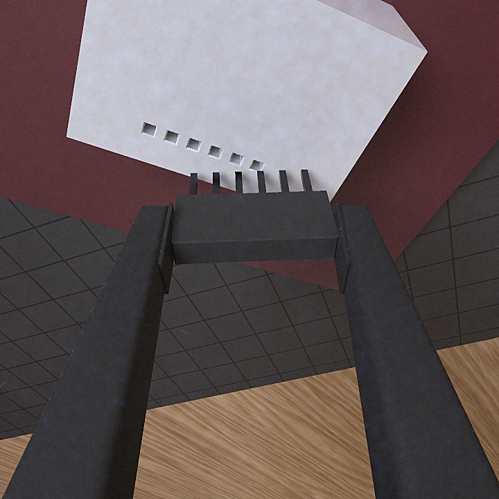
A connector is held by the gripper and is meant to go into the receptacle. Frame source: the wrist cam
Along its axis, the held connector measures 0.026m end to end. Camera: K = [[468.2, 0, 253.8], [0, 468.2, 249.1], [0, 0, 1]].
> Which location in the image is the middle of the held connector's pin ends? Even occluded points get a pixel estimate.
[249, 173]
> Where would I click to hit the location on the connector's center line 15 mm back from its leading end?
[252, 215]
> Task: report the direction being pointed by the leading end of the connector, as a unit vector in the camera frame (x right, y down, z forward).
[-0.05, -0.69, 0.72]
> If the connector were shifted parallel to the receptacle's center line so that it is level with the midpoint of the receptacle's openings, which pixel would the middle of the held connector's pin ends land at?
[249, 170]
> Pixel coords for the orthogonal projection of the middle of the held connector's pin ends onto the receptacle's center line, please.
[204, 152]
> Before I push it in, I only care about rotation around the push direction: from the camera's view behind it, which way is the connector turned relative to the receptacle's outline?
Counterclockwise
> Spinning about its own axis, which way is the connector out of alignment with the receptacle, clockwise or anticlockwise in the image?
It's out anticlockwise.
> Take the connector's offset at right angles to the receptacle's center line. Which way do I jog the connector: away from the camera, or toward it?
toward
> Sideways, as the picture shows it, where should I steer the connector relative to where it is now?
Further left
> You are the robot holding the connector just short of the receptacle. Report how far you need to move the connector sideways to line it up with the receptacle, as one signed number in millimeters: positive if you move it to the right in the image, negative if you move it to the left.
-10.4 mm
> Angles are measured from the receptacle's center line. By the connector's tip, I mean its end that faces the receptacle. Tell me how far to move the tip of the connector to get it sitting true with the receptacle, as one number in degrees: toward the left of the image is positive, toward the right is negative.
-2°
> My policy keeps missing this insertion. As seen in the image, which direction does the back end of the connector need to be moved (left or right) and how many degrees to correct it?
Left, 2 degrees
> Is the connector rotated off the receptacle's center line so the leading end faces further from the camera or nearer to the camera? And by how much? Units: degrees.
1° nearer
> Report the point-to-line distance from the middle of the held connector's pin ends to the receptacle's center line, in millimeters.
11.5
